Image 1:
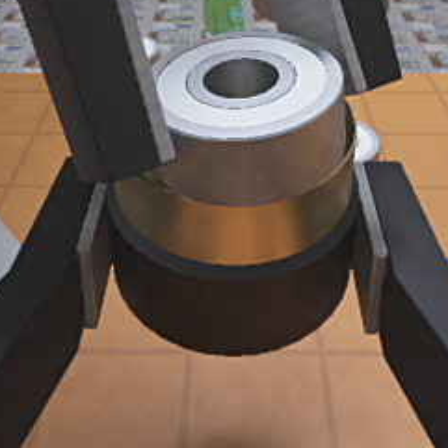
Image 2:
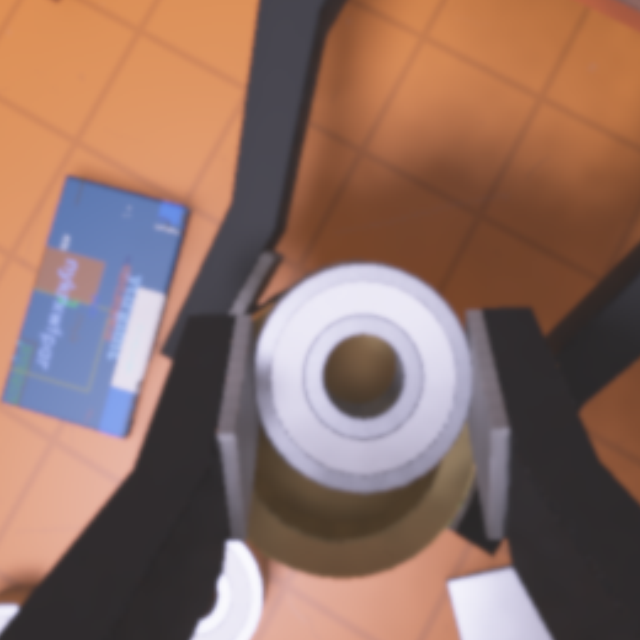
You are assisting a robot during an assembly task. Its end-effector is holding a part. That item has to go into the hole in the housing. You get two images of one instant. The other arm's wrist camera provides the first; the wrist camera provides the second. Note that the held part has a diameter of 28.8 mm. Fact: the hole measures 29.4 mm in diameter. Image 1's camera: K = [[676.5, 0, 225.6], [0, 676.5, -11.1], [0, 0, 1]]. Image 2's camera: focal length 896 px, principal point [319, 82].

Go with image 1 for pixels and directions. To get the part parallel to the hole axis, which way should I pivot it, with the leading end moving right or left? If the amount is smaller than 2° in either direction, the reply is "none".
left

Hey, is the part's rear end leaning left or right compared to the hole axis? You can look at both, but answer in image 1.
left

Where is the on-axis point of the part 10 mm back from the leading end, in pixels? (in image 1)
[241, 81]

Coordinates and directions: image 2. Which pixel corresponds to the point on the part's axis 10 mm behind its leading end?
[363, 375]

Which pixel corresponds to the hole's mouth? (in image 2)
[339, 427]

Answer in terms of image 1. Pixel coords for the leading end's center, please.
[246, 139]

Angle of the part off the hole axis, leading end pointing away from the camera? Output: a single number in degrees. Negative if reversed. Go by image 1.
-2

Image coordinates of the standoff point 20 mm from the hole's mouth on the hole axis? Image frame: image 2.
[336, 452]

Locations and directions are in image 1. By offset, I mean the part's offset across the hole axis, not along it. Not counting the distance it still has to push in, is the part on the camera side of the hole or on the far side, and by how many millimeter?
On the camera side, 9.0 mm.

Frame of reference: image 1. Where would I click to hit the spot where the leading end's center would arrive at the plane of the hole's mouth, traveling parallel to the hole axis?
[246, 151]

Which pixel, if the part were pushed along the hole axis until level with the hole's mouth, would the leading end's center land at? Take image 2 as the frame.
[357, 362]

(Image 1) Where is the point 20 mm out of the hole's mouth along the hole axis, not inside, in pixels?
[235, 4]

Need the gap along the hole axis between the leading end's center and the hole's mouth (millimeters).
2.4 mm

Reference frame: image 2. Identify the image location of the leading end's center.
[357, 363]

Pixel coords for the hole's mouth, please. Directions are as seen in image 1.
[233, 115]
